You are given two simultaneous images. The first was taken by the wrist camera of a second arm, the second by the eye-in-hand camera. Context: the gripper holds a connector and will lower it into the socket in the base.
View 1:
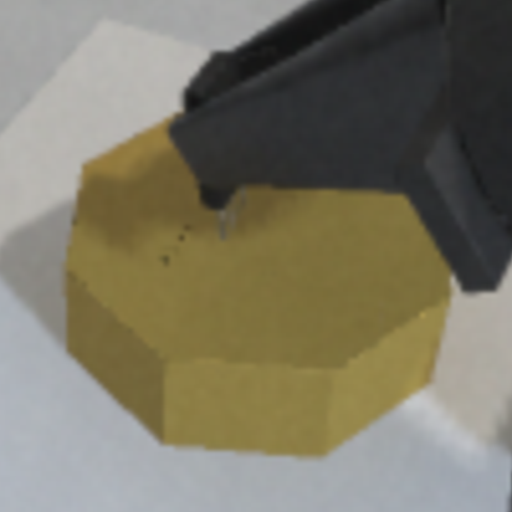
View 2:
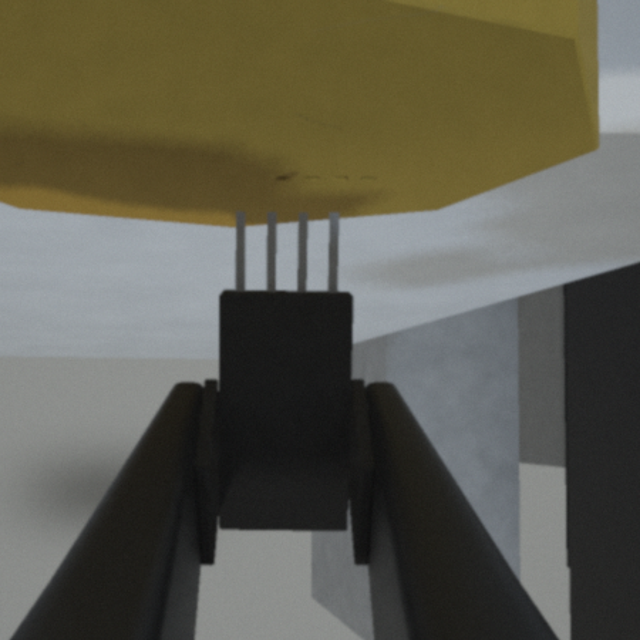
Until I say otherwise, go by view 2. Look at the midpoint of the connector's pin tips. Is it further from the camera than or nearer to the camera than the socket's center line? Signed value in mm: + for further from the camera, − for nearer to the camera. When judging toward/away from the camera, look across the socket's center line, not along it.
-10.6

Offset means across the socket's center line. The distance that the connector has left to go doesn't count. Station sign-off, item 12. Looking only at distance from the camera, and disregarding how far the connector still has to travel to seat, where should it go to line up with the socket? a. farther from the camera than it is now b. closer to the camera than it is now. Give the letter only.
a

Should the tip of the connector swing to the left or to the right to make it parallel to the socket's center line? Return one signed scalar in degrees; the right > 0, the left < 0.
-1

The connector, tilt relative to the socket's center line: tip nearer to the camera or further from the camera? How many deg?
nearer, 12°

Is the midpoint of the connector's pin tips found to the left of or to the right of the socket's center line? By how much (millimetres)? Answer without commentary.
left, 4.5 mm

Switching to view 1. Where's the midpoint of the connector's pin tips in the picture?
(234, 222)

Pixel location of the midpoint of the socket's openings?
(177, 243)

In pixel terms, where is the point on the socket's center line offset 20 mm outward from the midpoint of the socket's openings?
(179, 172)

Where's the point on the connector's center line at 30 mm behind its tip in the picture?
(213, 100)

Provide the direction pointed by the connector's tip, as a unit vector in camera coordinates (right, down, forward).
[0.24, 0.74, 0.63]

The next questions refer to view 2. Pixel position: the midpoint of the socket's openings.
(326, 178)

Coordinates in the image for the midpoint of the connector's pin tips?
(287, 212)

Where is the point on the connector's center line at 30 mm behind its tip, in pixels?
(284, 471)

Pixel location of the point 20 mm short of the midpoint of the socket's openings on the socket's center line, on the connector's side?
(326, 339)

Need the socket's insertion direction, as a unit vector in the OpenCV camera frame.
[0.00, -1.00, 0.04]

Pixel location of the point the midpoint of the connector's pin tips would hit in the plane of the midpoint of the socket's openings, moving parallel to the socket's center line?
(287, 154)

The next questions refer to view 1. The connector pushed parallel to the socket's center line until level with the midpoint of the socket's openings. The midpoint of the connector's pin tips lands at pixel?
(232, 244)

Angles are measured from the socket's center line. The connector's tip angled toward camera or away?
toward

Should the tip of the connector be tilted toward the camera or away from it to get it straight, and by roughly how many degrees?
Away from the camera, 6°
